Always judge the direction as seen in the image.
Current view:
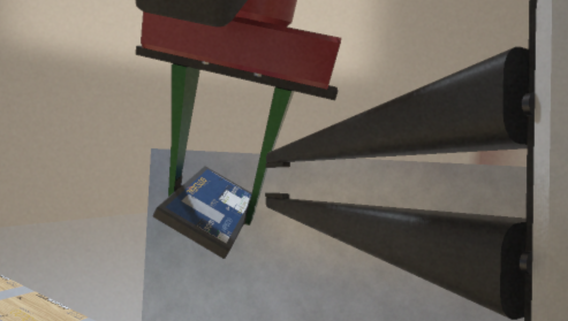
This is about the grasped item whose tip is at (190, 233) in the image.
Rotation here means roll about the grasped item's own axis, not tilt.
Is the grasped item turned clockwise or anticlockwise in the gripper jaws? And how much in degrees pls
16 degrees clockwise

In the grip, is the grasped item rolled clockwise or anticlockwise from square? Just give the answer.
clockwise
